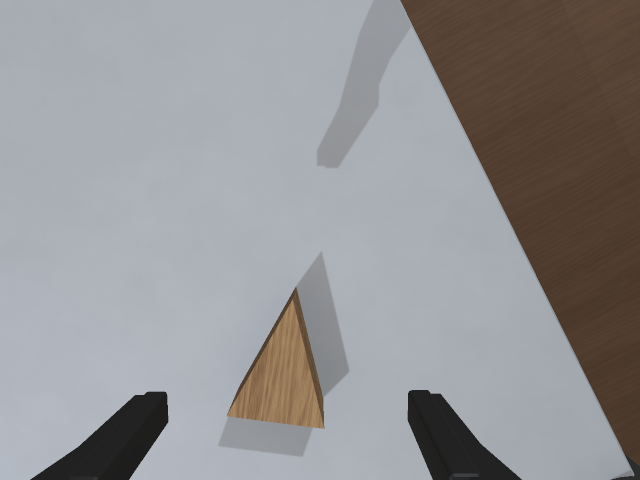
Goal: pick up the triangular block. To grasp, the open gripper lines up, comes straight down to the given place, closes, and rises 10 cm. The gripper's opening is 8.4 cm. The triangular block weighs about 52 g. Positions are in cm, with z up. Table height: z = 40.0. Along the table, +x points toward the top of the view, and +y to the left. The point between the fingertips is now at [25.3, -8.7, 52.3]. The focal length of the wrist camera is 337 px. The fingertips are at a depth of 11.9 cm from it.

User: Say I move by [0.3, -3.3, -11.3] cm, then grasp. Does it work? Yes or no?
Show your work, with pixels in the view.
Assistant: Open fingertips: [288, 304] and [410, 303]
Their height above the table: 1.0 cm
Way in: a finger hits the triangular block at [283, 324].
Answer: No
